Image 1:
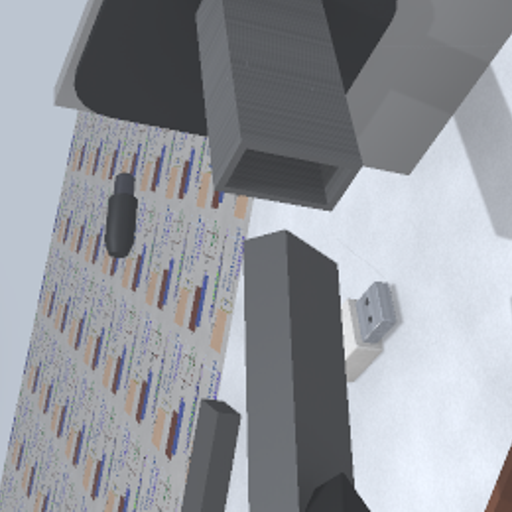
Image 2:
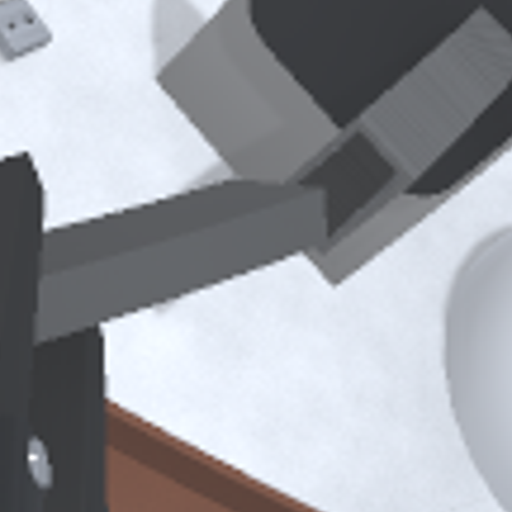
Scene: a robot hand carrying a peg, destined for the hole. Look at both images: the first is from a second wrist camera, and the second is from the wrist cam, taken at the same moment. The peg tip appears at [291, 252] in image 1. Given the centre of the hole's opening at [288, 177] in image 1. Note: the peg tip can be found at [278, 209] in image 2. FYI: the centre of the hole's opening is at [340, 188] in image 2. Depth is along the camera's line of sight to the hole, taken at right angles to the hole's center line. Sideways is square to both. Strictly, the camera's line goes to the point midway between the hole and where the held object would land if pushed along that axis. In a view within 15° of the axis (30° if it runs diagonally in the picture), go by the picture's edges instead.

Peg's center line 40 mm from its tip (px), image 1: [303, 487]
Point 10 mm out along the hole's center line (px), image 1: [295, 219]
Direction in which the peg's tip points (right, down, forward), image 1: [-0.03, -0.83, 0.56]
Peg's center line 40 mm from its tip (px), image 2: [78, 272]
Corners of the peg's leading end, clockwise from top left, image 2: [231, 178], [324, 188], [327, 242], [235, 229]
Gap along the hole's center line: 14.4 mm
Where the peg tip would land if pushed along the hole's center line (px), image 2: [323, 171]
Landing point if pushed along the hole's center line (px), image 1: [281, 191]
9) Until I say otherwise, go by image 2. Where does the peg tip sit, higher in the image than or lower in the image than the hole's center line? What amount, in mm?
Higher, 4.0 mm
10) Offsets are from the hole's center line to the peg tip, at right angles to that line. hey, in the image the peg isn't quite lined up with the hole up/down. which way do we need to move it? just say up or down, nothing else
down
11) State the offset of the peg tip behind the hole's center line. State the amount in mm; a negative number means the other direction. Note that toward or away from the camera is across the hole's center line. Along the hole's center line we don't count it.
0.2
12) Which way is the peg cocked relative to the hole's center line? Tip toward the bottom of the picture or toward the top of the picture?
Down
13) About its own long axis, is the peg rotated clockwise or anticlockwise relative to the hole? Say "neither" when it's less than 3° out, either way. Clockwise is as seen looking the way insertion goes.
Clockwise
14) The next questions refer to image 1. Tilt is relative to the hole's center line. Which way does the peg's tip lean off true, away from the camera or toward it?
Toward
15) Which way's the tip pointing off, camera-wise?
Toward the camera.
